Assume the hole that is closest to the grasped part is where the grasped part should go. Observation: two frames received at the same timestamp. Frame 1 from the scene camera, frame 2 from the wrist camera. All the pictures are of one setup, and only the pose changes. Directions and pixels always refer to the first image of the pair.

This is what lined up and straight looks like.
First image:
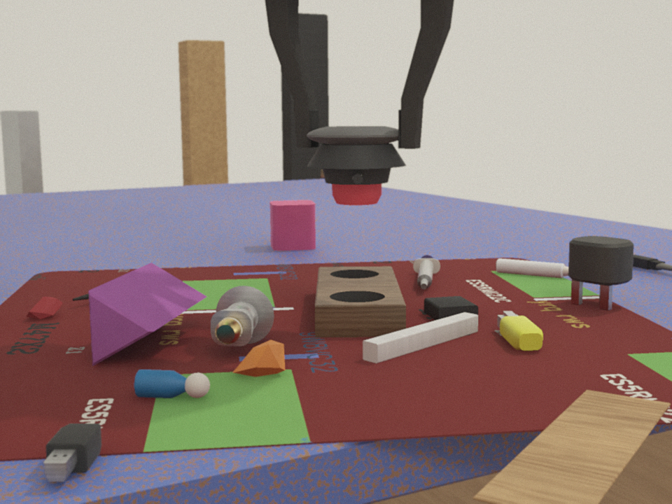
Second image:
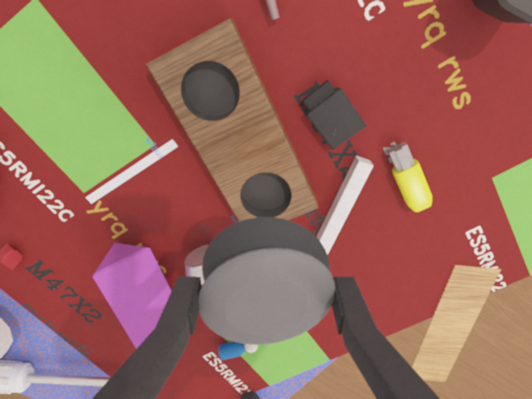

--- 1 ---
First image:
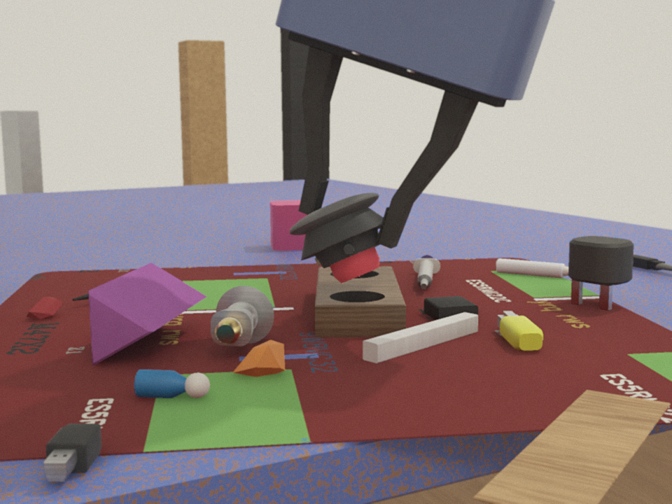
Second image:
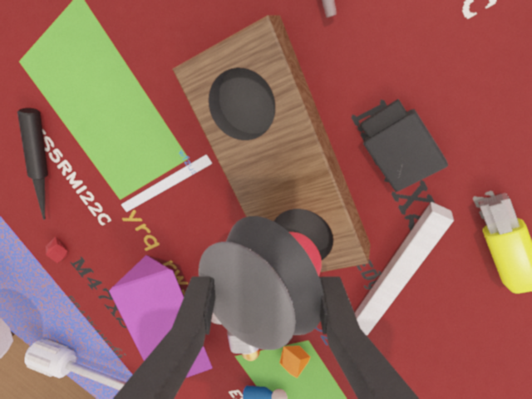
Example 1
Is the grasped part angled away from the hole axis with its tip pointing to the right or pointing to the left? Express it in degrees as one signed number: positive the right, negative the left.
23
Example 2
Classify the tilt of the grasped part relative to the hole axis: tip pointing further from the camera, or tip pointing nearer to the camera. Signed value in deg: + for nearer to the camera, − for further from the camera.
11
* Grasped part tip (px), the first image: (360, 275)
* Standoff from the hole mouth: 13 mm

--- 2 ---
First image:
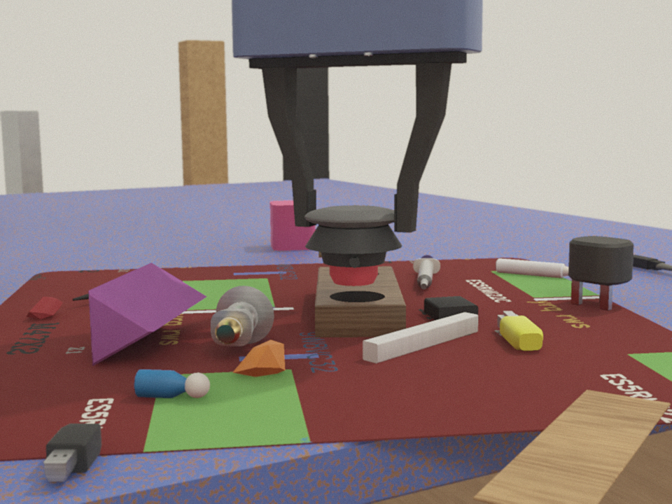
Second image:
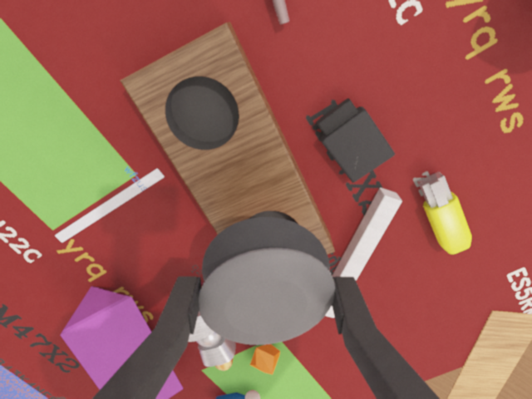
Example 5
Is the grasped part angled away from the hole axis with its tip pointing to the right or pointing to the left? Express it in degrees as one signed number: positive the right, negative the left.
0
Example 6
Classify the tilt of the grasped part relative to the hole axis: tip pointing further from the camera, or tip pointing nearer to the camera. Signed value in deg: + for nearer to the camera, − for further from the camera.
0
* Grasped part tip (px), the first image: (353, 282)
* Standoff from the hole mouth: 8 mm
